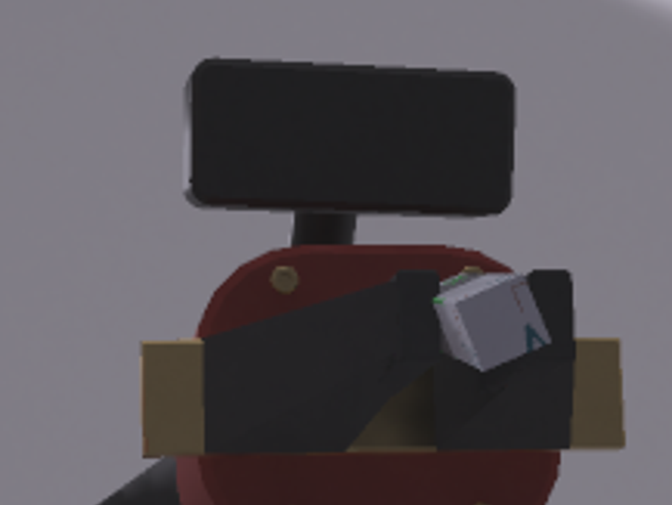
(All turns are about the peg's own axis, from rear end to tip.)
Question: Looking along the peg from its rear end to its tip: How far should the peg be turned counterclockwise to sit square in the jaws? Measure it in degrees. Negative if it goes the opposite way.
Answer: 23
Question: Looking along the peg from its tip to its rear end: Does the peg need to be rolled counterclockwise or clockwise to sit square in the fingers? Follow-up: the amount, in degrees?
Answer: clockwise, 23°
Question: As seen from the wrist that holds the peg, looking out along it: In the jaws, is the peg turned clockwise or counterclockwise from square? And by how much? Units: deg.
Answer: clockwise, 23°
